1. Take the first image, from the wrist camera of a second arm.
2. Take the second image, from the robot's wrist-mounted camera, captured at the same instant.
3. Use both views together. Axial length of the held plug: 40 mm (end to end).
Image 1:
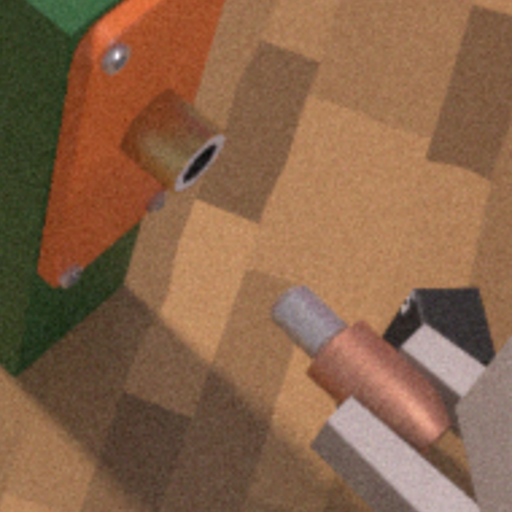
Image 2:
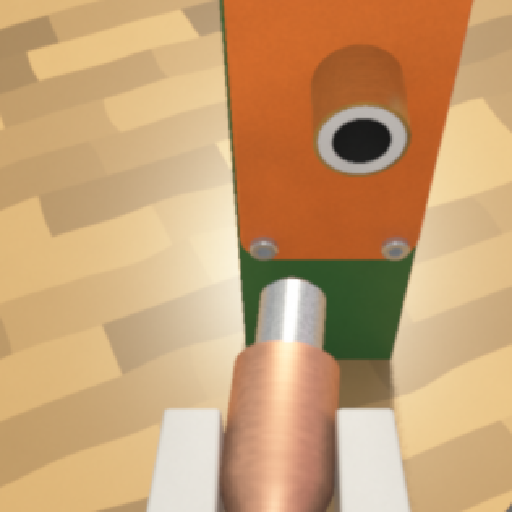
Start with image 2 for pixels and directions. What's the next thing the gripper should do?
Tilt the held plug's back end 4.6° right, pivoting on its tip. Move the held plug 1.21 cm right and 0.14 cm to the far side. Then guide it straight in.
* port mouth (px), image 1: (199, 163)
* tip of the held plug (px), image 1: (283, 297)
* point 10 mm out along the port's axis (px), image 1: (235, 192)
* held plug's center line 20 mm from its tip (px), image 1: (357, 368)
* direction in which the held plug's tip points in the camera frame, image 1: [-0.61, -0.68, 0.40]
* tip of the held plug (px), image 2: (293, 292)
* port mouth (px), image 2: (361, 141)
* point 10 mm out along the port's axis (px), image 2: (364, 183)
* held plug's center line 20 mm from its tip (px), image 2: (283, 406)
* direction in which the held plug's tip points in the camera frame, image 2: [0.08, -0.85, 0.53]
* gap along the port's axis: 3.32 cm
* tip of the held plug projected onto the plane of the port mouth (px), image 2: (292, 139)
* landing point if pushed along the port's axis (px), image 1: (161, 195)
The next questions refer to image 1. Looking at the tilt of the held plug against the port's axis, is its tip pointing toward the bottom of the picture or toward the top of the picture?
up
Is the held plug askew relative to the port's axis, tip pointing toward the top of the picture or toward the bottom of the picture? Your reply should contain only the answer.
up
